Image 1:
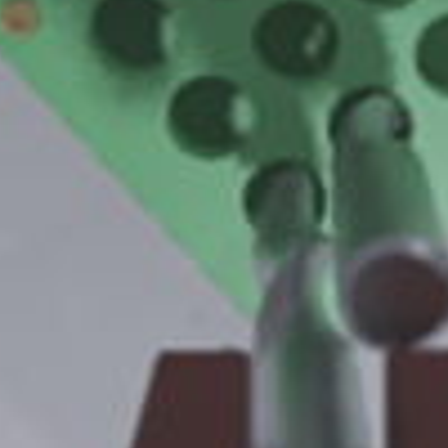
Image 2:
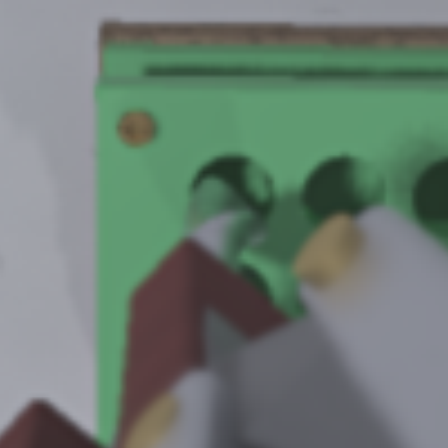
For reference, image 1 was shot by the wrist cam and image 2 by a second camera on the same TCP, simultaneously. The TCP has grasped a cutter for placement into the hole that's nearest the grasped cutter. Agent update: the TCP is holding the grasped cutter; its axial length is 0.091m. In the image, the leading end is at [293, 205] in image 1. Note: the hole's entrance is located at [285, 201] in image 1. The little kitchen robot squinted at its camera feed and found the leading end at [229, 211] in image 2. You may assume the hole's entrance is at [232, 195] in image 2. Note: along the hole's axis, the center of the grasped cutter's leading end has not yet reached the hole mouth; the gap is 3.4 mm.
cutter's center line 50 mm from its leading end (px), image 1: [307, 383]
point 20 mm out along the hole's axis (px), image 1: [281, 245]
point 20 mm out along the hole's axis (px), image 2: [238, 243]
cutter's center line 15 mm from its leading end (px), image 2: [222, 244]
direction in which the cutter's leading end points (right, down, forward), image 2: [0.07, -0.22, 0.97]
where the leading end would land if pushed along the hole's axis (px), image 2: [228, 203]
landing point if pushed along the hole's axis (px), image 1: [294, 198]

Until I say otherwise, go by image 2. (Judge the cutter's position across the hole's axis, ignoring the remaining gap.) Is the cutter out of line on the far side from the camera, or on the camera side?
On the far side from the camera, 1.1 mm.

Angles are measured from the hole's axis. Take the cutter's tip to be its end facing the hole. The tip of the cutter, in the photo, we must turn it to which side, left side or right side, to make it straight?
left

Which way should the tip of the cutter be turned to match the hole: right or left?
Left

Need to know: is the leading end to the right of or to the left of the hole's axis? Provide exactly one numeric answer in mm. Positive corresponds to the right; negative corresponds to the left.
-0.7

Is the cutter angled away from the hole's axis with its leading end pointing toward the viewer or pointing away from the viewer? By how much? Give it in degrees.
away, 2°

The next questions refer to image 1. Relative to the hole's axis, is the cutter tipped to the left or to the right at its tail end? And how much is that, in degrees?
right, 3°
